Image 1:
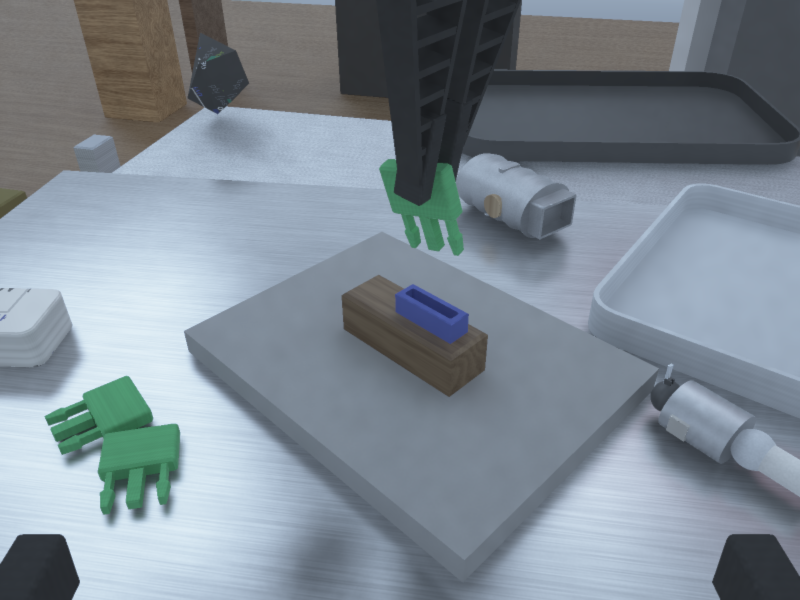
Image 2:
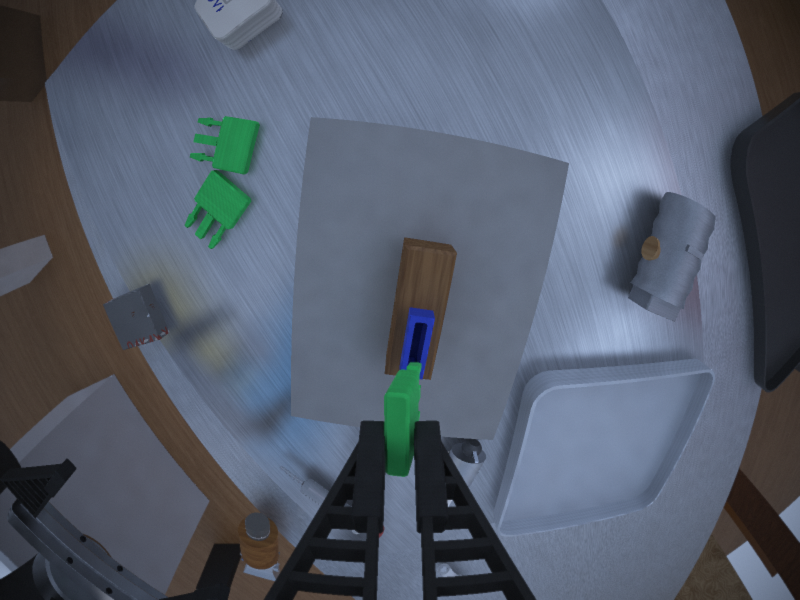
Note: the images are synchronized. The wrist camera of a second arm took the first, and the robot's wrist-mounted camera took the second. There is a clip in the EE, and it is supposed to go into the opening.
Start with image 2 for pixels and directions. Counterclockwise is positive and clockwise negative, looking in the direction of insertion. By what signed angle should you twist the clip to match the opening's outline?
-9°

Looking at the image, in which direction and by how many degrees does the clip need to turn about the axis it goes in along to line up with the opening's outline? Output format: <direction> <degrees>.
clockwise 9

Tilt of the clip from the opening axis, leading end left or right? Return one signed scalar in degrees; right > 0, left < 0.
10

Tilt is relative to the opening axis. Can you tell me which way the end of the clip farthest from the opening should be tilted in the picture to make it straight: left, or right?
Right

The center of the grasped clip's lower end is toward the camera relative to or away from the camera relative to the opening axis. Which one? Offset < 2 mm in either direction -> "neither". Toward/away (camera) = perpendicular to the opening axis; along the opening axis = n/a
away

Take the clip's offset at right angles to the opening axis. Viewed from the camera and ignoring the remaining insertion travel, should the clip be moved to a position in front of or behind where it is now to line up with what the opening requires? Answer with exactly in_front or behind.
in_front

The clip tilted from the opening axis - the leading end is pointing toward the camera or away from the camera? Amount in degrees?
away, 11°

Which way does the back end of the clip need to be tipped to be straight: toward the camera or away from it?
The back end needs to be tipped away from the camera.
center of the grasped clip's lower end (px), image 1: [436, 248]
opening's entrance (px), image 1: [431, 303]
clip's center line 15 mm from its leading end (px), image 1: [427, 215]
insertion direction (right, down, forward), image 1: [0.01, 0.82, 0.58]
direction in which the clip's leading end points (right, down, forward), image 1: [0.26, 0.76, 0.59]
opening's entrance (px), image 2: [416, 349]
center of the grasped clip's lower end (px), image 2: [415, 390]
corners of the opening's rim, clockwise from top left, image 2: [415, 321], [427, 323], [417, 374], [405, 373]
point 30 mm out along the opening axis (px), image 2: [419, 386]
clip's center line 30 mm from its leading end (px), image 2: [400, 428]
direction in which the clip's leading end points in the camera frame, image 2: [0.19, -0.15, 0.97]
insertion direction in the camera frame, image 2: [0.00, -0.33, 0.94]
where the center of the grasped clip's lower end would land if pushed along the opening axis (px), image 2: [413, 355]
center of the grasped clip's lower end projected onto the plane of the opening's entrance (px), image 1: [435, 307]

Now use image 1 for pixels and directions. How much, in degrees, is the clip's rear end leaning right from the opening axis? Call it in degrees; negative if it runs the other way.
-14

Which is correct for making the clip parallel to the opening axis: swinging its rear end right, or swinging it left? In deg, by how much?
right, 14°

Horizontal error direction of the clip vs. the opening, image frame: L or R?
R

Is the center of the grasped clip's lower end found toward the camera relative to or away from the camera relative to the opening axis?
toward

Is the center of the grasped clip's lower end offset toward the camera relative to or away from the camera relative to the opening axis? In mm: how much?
toward, 2.9 mm
